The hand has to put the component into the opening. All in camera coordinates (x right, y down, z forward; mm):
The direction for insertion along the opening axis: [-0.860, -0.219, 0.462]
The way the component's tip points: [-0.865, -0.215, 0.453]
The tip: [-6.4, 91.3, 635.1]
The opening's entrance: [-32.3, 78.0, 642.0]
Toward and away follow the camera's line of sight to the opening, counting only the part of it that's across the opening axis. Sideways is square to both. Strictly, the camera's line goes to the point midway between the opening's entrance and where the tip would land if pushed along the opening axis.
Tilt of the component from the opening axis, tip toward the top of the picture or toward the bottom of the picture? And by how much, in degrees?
0°

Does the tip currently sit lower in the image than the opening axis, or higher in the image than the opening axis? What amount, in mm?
5.4 mm lower

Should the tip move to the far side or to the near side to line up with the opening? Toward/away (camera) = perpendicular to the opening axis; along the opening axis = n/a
near side

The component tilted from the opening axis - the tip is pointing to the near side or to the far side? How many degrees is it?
1° to the near side
